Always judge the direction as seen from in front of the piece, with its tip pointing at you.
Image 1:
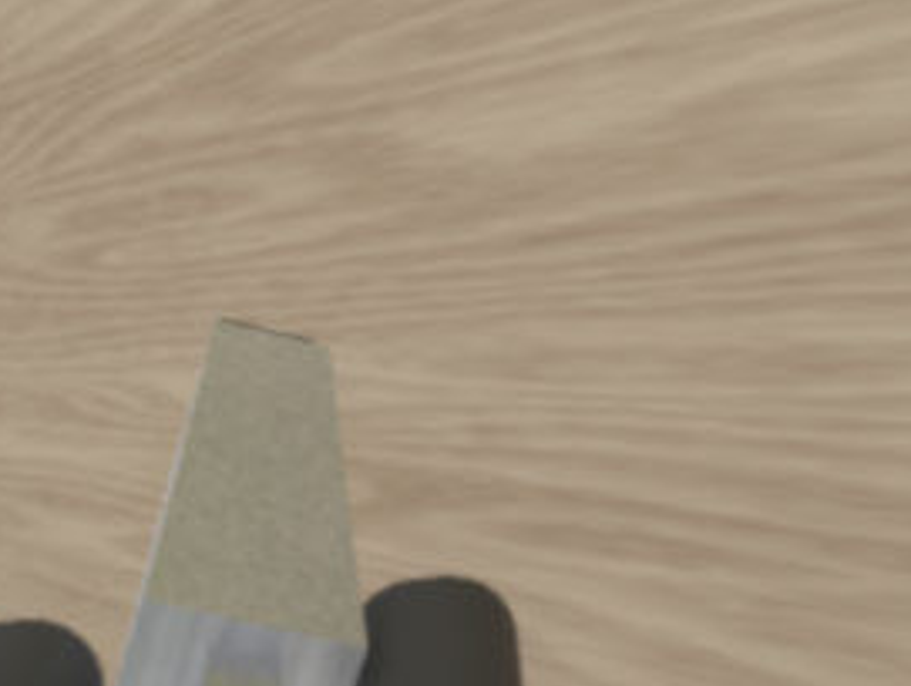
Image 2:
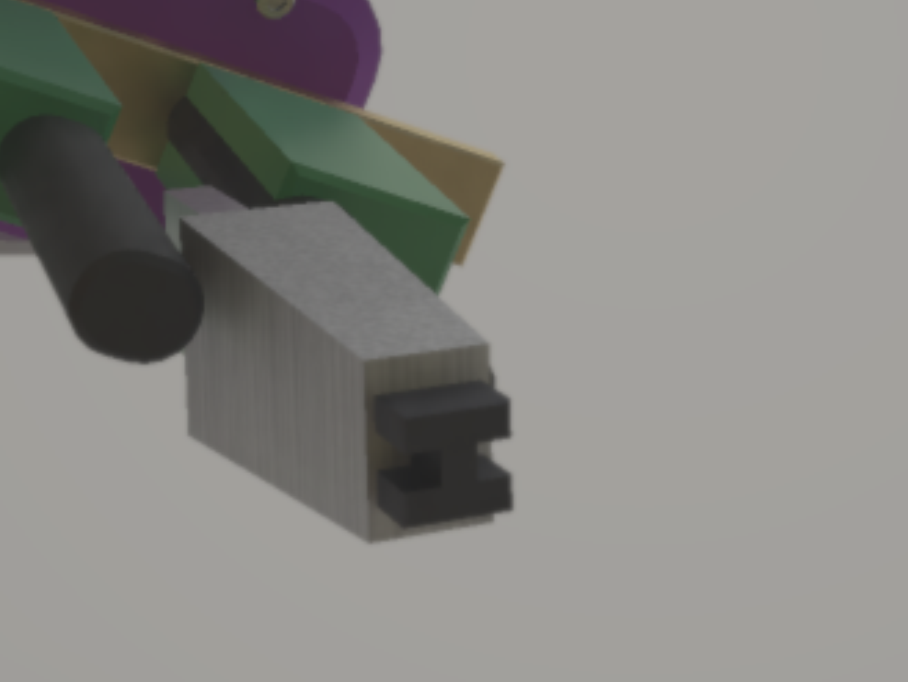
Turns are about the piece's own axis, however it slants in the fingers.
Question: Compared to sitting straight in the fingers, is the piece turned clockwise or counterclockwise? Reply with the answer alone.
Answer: counterclockwise
